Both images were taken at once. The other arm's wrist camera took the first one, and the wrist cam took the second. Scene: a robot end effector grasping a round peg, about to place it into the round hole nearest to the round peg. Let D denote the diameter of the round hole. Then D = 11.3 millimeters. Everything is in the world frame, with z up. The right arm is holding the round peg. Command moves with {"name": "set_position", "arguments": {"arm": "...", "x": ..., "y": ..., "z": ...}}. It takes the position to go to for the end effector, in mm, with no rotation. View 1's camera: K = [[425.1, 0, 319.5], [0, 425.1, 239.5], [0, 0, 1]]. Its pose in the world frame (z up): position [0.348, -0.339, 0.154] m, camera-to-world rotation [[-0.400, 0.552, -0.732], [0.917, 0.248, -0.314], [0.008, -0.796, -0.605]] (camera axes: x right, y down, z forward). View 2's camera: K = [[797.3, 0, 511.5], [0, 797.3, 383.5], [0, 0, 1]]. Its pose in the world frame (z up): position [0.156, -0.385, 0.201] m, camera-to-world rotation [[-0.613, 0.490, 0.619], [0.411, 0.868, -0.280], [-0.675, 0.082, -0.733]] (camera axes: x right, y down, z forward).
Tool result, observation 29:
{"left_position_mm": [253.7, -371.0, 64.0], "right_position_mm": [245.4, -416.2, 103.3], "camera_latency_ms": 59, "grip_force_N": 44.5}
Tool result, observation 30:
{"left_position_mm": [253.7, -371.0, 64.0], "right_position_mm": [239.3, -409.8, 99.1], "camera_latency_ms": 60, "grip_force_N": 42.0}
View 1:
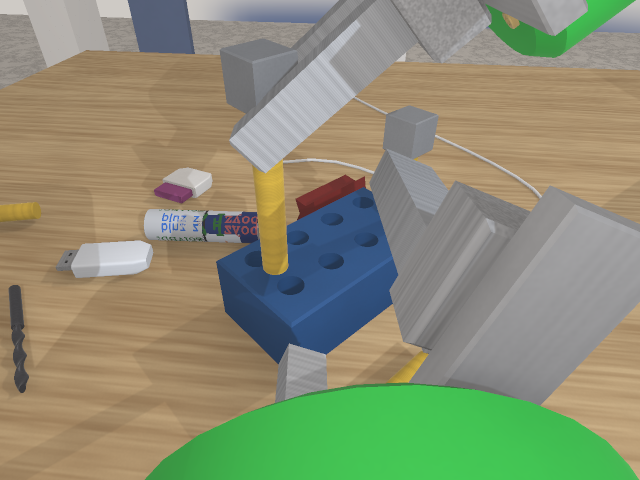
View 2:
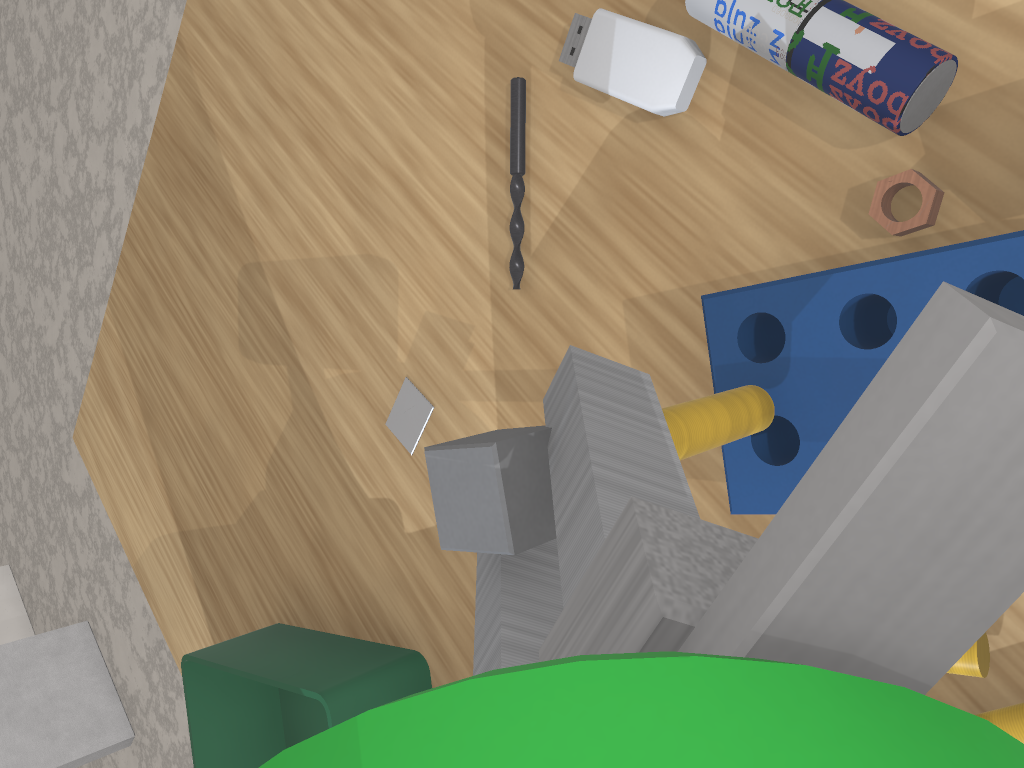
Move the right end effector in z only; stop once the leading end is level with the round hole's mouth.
{"name": "set_position", "arguments": {"arm": "right", "x": 239.3, "y": -409.8, "z": 92.9}}
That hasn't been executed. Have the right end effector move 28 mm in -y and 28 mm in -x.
{"name": "set_position", "arguments": {"arm": "right", "x": 211.3, "y": -437.8, "z": 99.1}}
